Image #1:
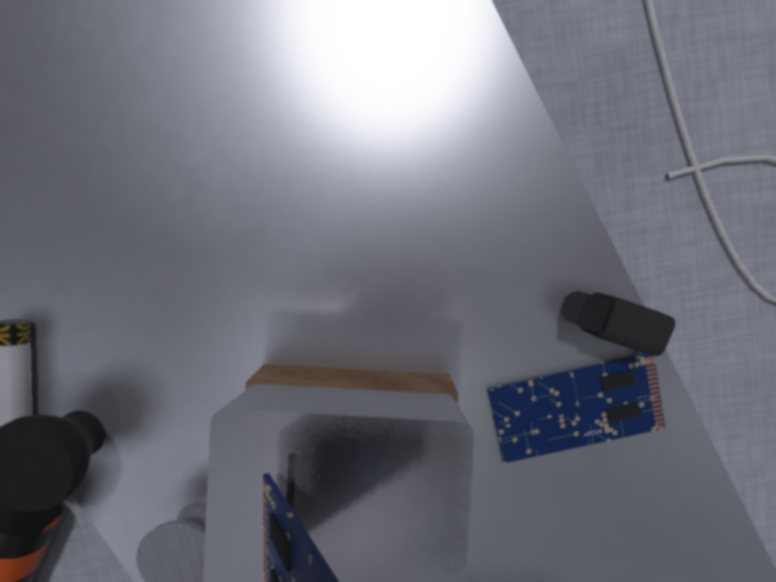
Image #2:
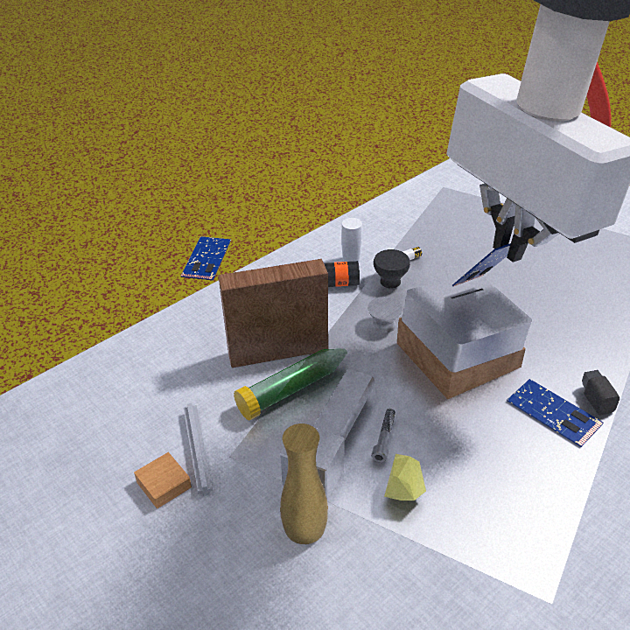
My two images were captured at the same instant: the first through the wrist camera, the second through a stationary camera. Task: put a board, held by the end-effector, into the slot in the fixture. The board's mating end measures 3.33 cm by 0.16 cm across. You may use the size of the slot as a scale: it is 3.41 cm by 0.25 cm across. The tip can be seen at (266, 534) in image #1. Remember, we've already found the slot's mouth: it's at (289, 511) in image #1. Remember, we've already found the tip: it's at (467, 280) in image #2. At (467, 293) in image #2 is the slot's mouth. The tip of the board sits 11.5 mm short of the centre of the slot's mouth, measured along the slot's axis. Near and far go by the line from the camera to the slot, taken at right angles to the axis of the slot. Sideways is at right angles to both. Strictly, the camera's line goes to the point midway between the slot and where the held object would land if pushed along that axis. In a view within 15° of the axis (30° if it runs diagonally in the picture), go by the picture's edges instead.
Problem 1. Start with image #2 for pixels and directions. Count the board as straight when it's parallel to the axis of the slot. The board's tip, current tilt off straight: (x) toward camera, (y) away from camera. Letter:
y

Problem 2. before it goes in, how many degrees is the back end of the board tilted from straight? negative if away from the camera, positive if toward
+24°
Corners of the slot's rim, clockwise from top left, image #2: (450, 297), (482, 288), (483, 289), (451, 299)

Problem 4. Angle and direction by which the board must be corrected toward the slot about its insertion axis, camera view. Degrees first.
4° clockwise
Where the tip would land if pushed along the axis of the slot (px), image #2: (464, 291)
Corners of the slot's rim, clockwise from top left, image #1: (288, 453), (296, 453), (290, 569), (282, 568)
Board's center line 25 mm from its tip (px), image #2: (482, 268)

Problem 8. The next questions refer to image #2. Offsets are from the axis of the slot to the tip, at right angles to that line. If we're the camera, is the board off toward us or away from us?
away from us
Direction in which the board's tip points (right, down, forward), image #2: [-0.30, 0.36, 0.88]
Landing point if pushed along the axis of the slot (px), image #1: (277, 510)

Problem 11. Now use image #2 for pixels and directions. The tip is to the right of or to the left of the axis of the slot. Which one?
Left

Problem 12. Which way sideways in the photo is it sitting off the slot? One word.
left
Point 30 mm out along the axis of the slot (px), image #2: (474, 264)
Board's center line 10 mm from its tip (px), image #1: (277, 557)

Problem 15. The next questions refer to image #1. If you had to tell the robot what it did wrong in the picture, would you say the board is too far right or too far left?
I'd say it's too far left.

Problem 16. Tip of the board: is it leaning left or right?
Left.
